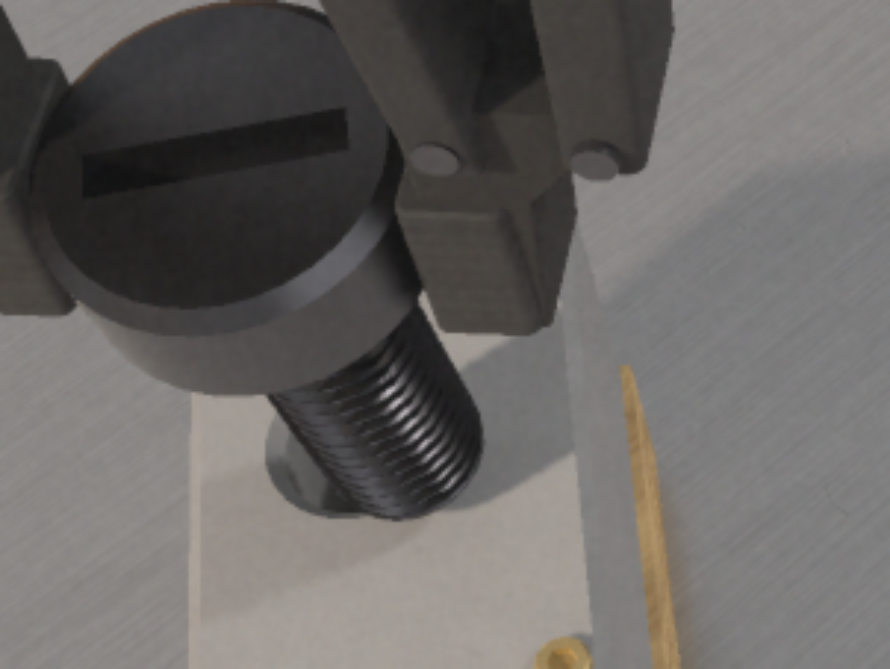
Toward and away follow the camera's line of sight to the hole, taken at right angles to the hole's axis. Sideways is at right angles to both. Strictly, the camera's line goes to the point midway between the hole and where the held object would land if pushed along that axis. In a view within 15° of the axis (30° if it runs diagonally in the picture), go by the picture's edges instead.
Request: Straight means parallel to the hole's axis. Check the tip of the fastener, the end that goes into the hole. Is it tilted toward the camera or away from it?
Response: Away from it

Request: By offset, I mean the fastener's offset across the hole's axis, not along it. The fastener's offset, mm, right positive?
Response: 4.7 mm

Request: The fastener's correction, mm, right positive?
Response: -4.7 mm

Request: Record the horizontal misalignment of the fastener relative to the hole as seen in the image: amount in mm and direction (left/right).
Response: 4.7 mm right

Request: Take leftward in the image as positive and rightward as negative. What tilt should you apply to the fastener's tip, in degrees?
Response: 4.6°

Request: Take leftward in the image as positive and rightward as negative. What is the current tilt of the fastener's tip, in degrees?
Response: -4.6°

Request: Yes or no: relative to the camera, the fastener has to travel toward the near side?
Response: No

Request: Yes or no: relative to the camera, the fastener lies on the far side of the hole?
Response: No
